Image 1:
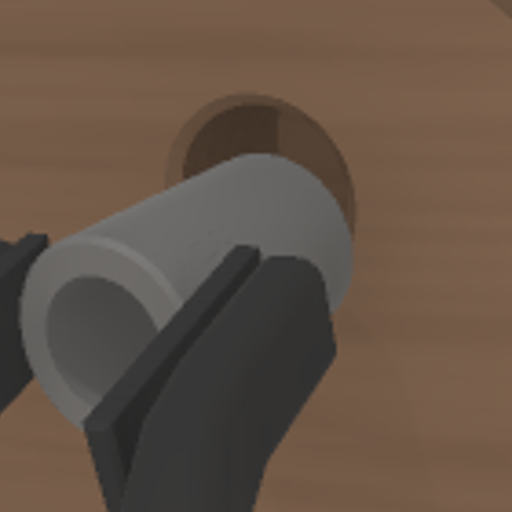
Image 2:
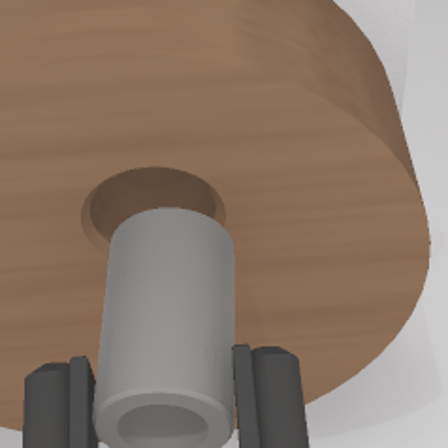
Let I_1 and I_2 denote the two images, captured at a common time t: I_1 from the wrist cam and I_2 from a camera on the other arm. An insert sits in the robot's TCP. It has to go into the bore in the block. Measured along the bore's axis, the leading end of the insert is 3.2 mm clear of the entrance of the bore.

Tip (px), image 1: (270, 244)
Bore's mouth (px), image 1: (257, 199)
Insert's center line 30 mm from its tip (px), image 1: (112, 341)
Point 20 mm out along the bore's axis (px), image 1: (171, 254)
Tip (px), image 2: (172, 250)
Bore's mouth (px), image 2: (153, 218)
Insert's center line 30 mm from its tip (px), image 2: (163, 420)
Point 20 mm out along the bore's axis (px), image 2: (156, 324)
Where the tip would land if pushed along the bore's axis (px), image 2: (171, 234)
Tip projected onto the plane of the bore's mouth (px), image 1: (282, 235)

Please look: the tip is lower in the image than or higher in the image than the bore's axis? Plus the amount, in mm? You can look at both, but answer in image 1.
Lower, 4 mm

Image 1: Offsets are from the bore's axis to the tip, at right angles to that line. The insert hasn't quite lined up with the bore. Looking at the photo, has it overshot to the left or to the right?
It has overshot to the right.

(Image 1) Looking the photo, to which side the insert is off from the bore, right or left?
Right

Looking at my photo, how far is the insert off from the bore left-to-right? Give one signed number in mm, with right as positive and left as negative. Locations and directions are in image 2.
+3 mm

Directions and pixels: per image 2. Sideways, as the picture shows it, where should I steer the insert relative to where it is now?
Further left
